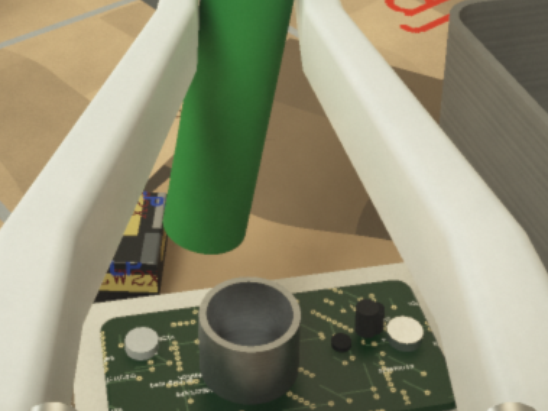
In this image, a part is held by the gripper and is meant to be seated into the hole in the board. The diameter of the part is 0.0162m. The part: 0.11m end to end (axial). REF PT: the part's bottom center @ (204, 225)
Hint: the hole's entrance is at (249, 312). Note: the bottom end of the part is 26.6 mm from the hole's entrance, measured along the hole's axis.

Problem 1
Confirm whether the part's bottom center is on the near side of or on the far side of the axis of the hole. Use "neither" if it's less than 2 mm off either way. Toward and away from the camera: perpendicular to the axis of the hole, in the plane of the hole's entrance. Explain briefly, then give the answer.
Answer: Bottom at (204, 225), hole at (249, 312)
Gap along the axis ≈ 26.6 mm
Pushed straight in, it lands at (205, 331)
Its miss has a component of 18.4 px to the near side
Scale that way ≈ 3.66 px/mm
Offset = 18.4 / 3.66 = 5.0 mm
Answer: Near side
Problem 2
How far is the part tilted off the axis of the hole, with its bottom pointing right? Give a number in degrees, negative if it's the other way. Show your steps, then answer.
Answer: Bottom at (204, 225)
30 mm back along its center line: (229, 94)
If it were straight, that would be at (203, 92)
The difference has a component of 25.8 px right
At about 5.5 px/mm, that's 25.8 / 5.5 = 4.7 mm
Its rear end leans asin(4.7 / 30) = 9° that way, so its bottom points left
Answer: -9
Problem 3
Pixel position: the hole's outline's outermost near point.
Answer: (250, 346)
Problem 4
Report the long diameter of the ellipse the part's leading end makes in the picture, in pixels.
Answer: 84
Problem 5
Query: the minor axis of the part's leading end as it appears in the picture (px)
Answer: 55
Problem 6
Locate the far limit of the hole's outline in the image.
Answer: (249, 281)
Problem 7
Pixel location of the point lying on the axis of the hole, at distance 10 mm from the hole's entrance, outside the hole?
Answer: (250, 274)
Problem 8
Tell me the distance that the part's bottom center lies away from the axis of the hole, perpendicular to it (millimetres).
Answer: 10.4
